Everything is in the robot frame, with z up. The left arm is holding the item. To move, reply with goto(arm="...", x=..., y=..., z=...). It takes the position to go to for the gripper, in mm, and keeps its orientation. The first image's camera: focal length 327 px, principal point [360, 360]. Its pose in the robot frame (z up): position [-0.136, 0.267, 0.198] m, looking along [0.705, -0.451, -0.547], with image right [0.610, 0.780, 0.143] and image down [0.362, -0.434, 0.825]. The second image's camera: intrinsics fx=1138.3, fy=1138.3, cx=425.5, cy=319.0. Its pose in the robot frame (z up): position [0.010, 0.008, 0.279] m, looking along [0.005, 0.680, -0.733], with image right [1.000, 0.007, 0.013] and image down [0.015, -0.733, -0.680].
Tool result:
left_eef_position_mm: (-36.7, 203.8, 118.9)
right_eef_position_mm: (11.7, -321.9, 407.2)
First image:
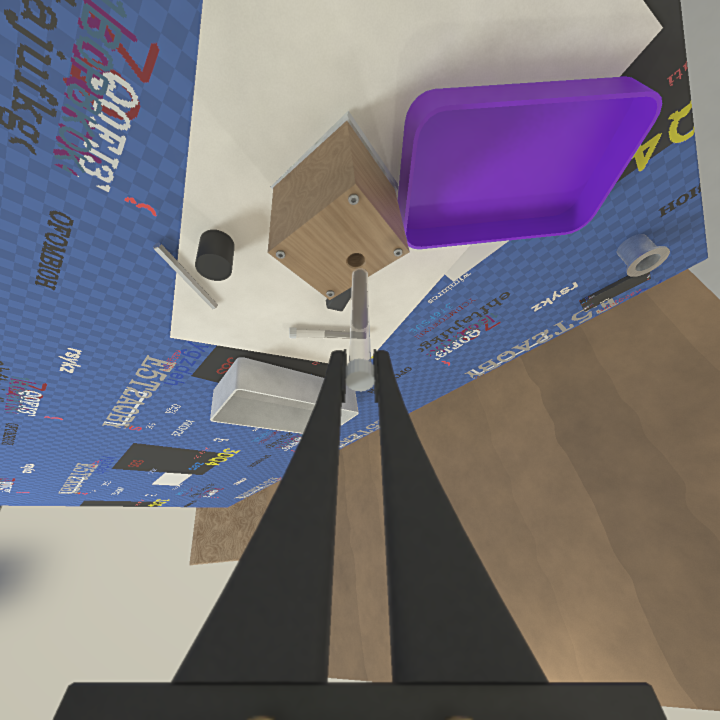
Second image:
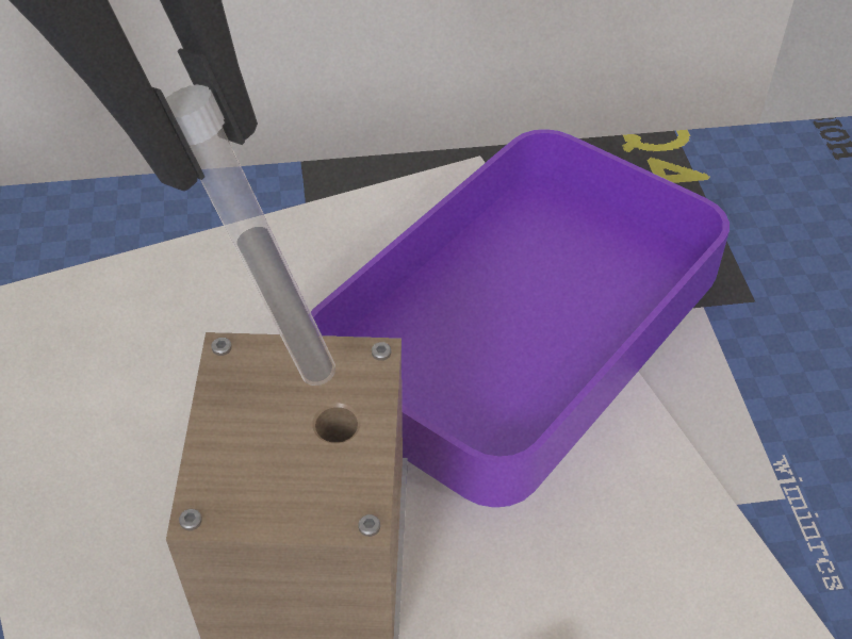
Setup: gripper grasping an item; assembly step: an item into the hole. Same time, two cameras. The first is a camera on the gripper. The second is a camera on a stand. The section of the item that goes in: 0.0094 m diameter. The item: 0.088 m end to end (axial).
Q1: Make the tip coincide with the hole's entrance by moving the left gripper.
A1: goto(arm="left", x=-33.0, y=201.1, z=101.2)
